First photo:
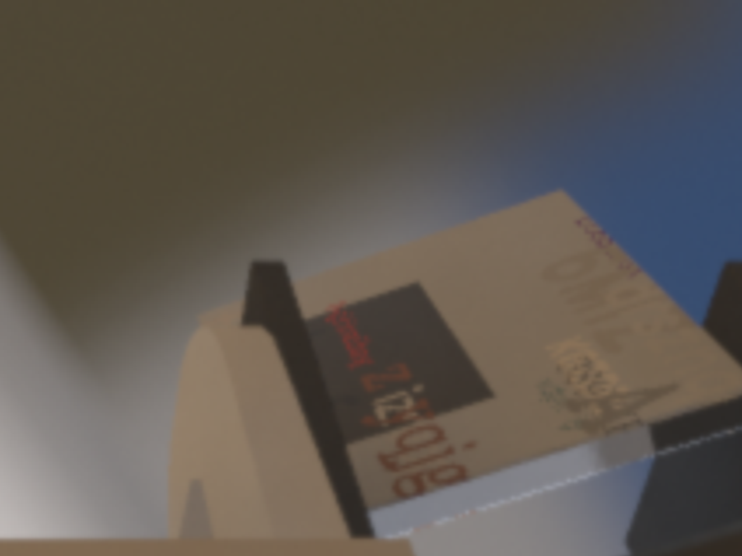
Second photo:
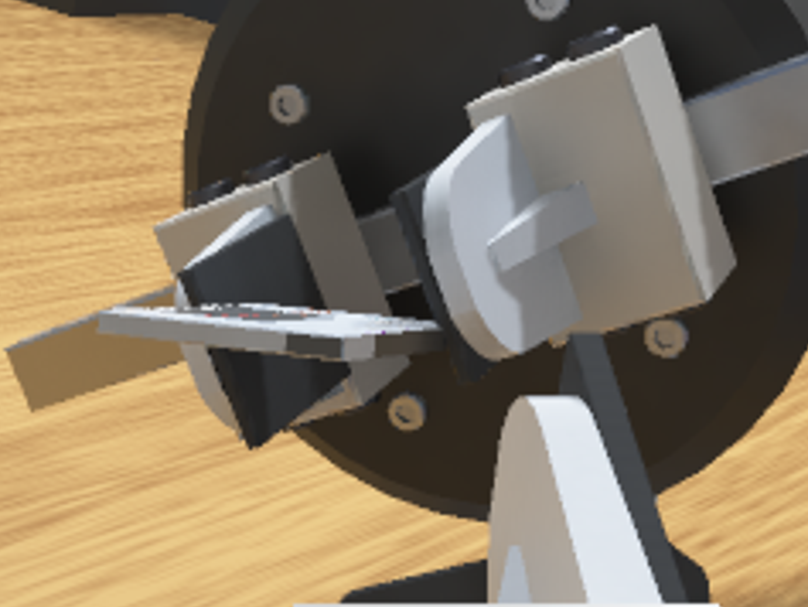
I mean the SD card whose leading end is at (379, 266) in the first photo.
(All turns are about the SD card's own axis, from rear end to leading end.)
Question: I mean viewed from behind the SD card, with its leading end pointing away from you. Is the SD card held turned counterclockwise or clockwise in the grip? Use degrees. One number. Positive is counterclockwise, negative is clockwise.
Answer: 22
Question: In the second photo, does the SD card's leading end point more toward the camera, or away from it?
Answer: toward
